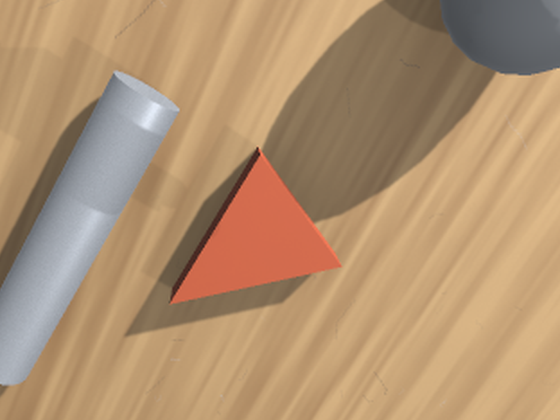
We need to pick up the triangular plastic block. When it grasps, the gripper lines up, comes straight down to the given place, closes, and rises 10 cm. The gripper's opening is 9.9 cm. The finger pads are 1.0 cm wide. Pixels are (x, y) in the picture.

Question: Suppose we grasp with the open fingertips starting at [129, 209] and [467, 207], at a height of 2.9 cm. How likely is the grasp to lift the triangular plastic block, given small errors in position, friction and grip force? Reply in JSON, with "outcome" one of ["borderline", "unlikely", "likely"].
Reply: {"outcome": "unlikely"}
